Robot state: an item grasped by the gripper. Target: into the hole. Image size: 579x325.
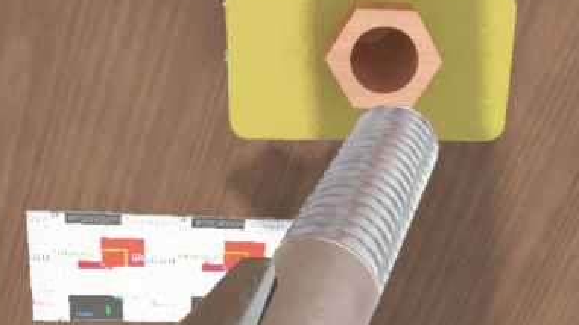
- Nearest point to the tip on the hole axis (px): (413, 139)
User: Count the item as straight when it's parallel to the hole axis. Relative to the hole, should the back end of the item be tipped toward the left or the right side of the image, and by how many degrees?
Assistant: Toward the right side, 21 degrees
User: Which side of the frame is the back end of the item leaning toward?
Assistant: Left
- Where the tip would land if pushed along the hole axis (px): (371, 61)
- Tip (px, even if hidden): (396, 141)
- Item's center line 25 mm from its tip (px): (366, 198)
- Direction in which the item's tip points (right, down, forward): [0.15, -0.47, 0.87]
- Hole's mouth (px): (384, 60)
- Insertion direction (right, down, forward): [-0.19, -0.38, 0.90]
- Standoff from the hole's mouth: 67 mm
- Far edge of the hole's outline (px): (394, 91)
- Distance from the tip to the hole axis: 4 mm
